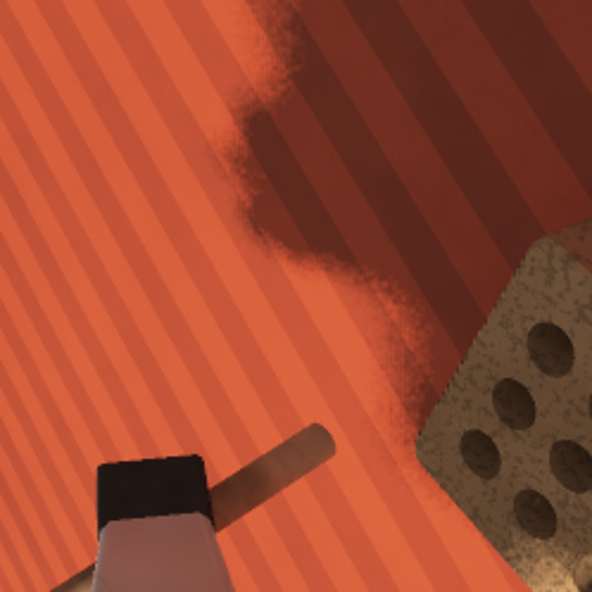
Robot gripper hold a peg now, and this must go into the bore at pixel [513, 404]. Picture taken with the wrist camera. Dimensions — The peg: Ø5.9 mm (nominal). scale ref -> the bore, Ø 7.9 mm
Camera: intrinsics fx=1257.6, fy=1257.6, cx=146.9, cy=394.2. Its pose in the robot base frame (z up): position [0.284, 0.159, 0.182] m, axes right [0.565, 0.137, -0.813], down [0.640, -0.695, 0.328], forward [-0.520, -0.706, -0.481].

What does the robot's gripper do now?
Swing the peg's back end 7 deg toward the top of the picture and 6 deg to the near side, pivoting on its leading end. Move the peg 7.3 mm toward the bottom of the picture and 21.7 mm to the near side. Then slide it straight in.
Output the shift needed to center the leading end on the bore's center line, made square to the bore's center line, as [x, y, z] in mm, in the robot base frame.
[16.9, 15.4, 0.0]
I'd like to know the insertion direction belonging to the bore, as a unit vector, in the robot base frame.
[0.00, 0.00, -1.00]
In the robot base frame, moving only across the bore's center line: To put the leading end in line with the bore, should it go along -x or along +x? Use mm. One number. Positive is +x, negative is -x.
16.9
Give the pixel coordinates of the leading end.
[322, 439]
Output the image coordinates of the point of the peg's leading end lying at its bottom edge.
[333, 456]
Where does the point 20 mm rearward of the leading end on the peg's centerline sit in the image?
[220, 506]
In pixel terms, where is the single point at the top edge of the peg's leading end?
[312, 423]
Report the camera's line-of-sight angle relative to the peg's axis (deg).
61 deg
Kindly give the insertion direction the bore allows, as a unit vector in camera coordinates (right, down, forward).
[0.81, -0.33, 0.48]
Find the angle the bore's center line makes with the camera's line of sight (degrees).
47 deg
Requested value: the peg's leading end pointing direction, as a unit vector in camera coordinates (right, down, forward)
[0.79, -0.46, 0.40]
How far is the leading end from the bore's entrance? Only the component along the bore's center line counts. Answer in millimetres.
16.7 mm
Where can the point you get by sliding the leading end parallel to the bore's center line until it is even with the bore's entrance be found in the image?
[402, 403]
